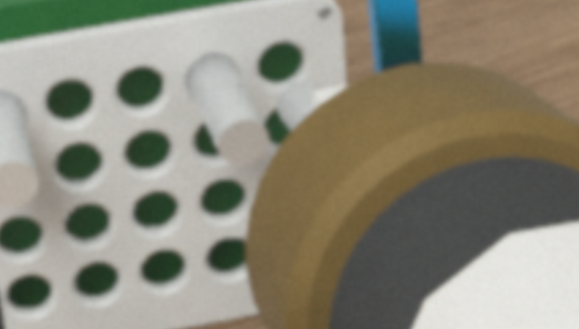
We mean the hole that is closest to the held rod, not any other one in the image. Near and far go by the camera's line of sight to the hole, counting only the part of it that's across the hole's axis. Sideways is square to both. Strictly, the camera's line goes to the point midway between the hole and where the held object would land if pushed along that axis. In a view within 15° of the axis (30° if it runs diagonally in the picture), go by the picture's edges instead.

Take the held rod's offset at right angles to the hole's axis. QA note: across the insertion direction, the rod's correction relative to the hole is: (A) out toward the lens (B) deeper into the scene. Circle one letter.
A
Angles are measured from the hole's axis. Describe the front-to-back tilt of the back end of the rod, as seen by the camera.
Leaning toward the camera
